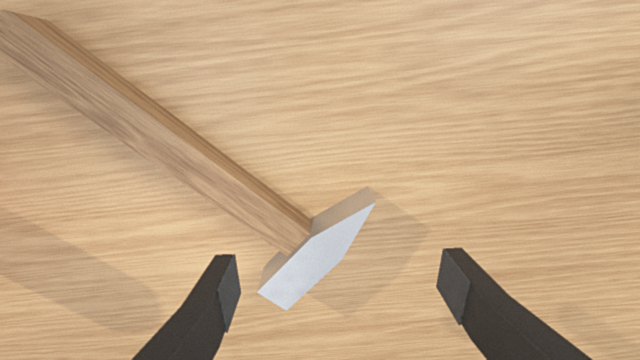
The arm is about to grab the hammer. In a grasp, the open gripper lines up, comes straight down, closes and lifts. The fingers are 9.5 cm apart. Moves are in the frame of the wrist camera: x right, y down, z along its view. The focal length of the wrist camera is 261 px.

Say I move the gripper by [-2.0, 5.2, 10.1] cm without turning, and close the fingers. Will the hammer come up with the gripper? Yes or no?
No

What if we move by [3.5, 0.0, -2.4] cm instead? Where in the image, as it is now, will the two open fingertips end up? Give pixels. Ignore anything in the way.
[312, 297] and [560, 289]

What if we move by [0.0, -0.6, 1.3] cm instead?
[246, 254] and [427, 249]

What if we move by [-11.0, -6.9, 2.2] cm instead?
[51, 135] and [223, 131]

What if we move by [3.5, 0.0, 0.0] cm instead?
[312, 273] and [512, 268]

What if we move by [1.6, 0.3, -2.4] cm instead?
[260, 303] and [508, 296]

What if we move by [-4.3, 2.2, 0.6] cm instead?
[155, 313] and [347, 307]

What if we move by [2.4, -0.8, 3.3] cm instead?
[295, 241] and [454, 236]
